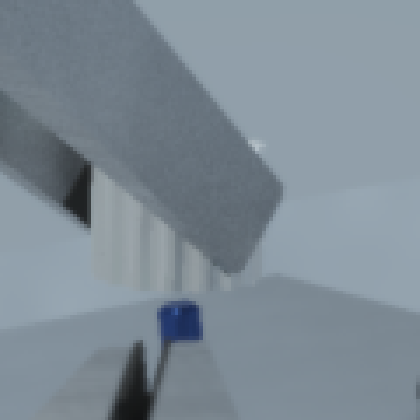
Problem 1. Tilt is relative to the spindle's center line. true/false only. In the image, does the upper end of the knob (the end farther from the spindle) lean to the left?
false
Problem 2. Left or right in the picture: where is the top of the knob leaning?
Right
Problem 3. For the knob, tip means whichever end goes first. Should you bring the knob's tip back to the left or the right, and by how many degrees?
The right, 7°
